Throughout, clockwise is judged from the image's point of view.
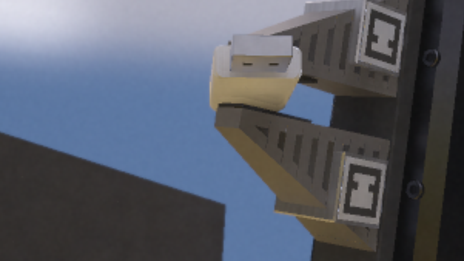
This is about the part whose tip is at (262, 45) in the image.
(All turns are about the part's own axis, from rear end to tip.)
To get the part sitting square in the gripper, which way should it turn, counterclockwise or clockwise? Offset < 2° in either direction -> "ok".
Clockwise
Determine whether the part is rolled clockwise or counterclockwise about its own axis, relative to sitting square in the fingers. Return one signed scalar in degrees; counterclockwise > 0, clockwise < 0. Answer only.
9
